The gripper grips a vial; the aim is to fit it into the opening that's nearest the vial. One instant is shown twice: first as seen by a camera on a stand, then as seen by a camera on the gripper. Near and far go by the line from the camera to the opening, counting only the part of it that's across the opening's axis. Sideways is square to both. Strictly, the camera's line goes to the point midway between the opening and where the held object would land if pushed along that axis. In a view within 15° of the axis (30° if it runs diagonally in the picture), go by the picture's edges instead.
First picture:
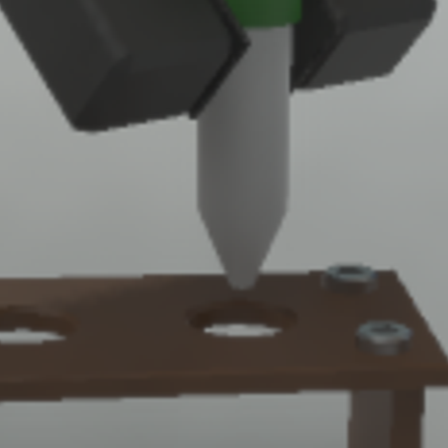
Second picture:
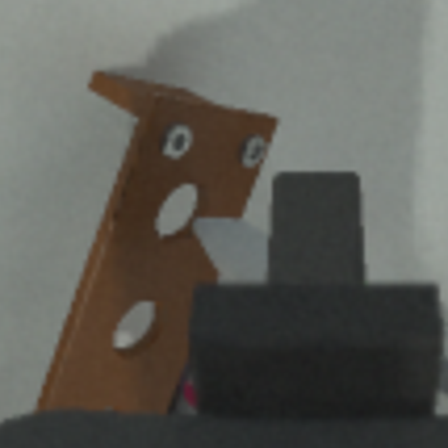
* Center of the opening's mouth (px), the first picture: (241, 317)
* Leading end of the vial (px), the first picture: (241, 285)
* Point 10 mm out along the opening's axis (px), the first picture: (242, 213)
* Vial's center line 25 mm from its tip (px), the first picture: (244, 17)
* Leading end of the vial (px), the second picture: (197, 223)
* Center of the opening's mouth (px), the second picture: (183, 214)
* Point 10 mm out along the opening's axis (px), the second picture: (230, 243)
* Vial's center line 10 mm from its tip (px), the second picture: (246, 253)
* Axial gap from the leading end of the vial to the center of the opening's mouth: 3 mm
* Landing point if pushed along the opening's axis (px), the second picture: (183, 214)
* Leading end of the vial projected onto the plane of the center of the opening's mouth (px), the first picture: (241, 317)
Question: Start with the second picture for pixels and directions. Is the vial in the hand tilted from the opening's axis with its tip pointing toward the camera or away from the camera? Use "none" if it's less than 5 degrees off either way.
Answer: none
